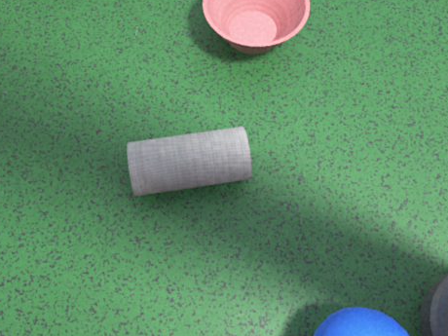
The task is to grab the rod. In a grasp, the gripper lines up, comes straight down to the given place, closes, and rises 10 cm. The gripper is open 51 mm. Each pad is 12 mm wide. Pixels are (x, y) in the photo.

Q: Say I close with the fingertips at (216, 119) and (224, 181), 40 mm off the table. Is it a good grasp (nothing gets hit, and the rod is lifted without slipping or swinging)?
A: No
